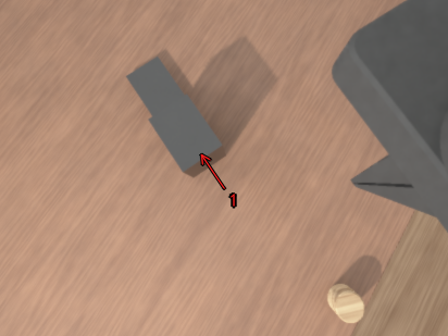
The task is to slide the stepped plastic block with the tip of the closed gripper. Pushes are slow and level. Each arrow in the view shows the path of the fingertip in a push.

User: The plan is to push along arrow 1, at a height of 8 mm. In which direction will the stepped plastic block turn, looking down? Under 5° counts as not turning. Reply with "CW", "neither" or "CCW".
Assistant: neither
